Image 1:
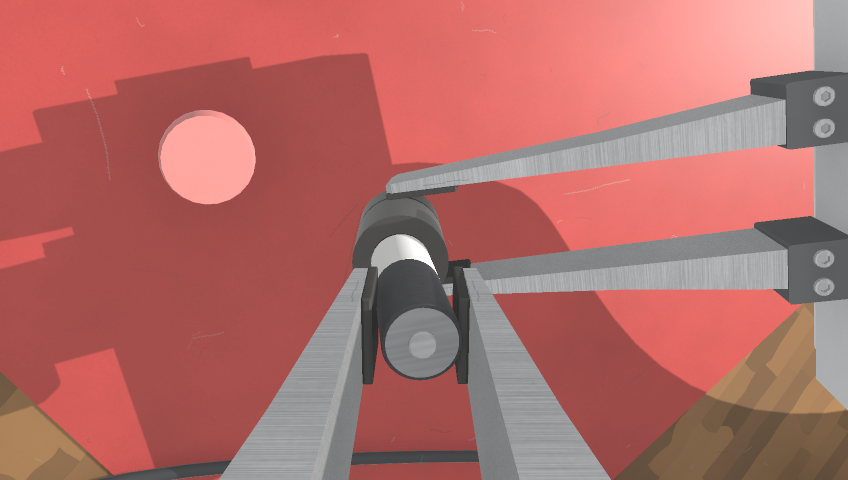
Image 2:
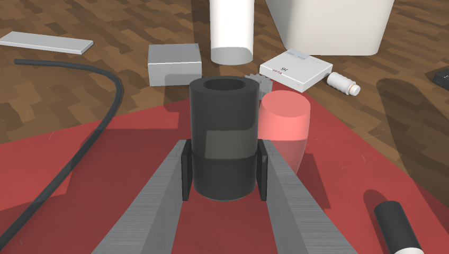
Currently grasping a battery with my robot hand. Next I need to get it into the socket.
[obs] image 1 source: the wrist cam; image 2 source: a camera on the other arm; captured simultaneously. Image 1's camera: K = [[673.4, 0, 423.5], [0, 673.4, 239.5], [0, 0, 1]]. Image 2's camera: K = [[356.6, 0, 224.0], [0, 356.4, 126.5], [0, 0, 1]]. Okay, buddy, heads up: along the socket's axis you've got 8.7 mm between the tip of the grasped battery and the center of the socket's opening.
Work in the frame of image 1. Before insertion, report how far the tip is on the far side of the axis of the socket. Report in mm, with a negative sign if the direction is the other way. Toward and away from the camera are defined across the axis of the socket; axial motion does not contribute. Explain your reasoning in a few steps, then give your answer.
Image 1: tip at (400,262), socket at (400,262)
Image 2: tip at (231,60), socket at (224,84)
Let g be the gap along the axis, d the offset away from image 1's camera, and s the offset to the right in image 1
s ≈ 0.0 mm
In image 1 it looks -0.1 mm out along the axis: 0.28 g + 0.96 d = -0.1
In image 2 it looks 8.3 mm out along the axis: 0.96 g + 0.04 d - 0.27 s = 8.3
Solving: g = 8.8 mm, d = -2.7 mm
Answer: -2.7
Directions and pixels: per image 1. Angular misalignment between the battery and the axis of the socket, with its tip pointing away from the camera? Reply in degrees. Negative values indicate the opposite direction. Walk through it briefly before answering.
If it were straight, the battery would be seen about 16° from end-on
It's seen about 17° from end-on
Its back end leans 17 - 16 = 1° away from the camera, so its tip points towards the camera
Answer: -1
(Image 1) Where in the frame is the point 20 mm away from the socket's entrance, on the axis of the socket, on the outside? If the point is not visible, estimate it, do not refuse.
(401,287)
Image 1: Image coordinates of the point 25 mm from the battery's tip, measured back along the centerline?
(409,295)
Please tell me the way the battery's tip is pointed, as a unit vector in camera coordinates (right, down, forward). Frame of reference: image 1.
[-0.11, -0.25, 0.96]
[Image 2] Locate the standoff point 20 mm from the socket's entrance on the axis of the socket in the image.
(224,25)
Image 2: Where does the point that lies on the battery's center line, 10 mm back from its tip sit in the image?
(231,30)
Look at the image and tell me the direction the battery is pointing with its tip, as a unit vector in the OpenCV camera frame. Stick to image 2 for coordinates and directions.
[0.01, 0.90, 0.44]
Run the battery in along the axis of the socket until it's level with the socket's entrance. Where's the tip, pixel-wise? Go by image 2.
(231,84)
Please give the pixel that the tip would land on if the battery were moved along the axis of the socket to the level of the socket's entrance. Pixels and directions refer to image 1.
(400,252)
